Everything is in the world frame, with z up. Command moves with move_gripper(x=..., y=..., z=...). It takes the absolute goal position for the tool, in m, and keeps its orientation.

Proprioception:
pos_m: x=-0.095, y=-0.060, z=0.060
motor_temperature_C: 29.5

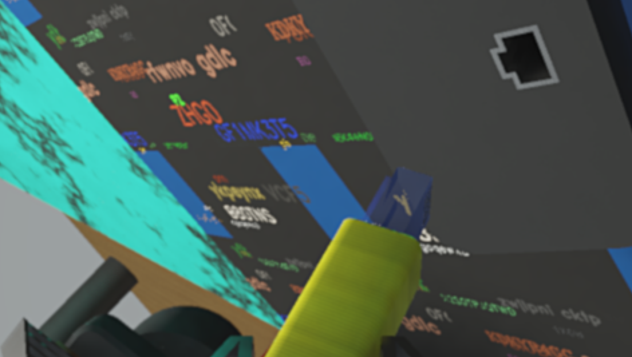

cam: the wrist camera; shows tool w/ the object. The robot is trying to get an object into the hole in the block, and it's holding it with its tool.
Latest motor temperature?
29.5 C

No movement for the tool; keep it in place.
move_gripper(x=-0.095, y=-0.060, z=0.060)
